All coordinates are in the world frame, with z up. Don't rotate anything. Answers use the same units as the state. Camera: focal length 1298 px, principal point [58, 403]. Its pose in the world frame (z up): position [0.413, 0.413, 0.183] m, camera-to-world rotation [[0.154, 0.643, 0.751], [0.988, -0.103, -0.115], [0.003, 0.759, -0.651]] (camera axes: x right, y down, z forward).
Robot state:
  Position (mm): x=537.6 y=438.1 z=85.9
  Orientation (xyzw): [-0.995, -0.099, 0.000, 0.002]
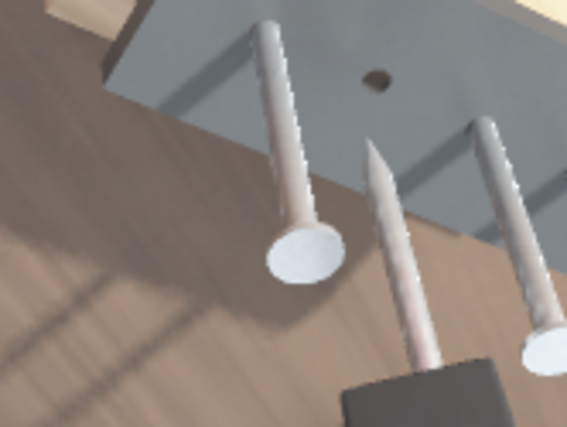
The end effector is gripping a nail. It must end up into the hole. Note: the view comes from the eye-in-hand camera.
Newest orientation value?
[-0.995, -0.099, 0.000, 0.002]
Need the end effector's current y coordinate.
438.1
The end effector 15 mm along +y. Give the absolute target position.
x=537.6 y=453.1 z=85.9
